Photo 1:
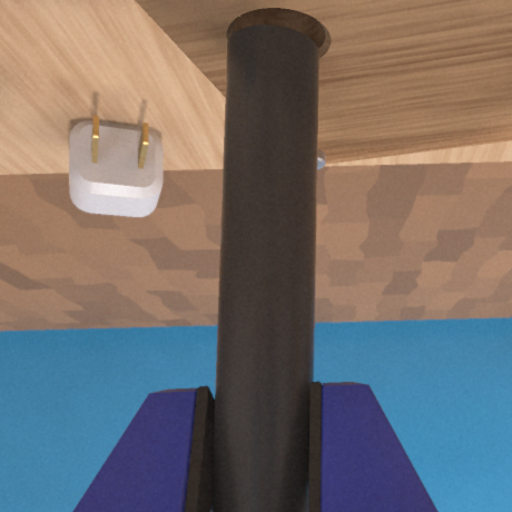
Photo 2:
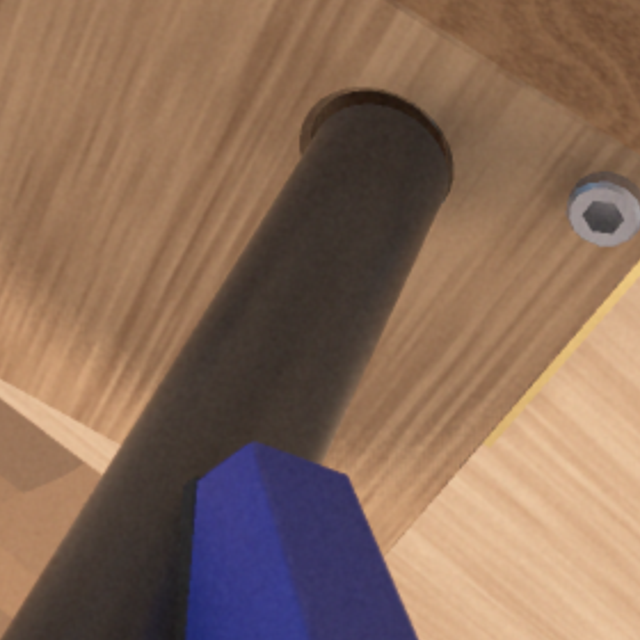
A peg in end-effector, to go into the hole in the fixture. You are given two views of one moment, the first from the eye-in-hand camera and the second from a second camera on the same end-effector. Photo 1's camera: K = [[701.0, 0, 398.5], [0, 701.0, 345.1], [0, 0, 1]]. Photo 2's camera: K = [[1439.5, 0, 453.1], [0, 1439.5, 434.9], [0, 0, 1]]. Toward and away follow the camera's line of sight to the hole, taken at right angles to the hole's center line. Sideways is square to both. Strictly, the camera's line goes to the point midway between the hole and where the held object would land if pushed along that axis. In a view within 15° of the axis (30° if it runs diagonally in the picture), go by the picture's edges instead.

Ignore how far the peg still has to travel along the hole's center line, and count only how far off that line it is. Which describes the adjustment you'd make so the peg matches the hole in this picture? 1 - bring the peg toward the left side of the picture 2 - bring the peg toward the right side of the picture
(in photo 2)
1
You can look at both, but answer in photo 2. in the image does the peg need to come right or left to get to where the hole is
left
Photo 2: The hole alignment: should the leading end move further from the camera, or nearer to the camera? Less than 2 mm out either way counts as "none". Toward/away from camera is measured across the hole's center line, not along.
none
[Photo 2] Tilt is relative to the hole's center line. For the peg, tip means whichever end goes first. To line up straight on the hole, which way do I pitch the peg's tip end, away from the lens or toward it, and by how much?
Toward the lens, 3°
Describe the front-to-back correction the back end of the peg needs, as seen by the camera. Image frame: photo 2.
Leaning away from the camera
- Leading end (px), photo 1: [273, 50]
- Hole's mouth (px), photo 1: [279, 39]
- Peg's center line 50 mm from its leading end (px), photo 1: [264, 426]
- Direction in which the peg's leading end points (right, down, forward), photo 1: [0.00, -0.99, 0.12]
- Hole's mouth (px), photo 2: [376, 159]
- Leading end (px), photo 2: [378, 169]
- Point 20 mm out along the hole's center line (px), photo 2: [302, 298]
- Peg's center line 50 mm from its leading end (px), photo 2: [154, 587]
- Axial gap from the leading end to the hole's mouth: 1.8 mm
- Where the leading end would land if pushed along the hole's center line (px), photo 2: [384, 157]
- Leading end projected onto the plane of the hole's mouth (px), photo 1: [273, 38]
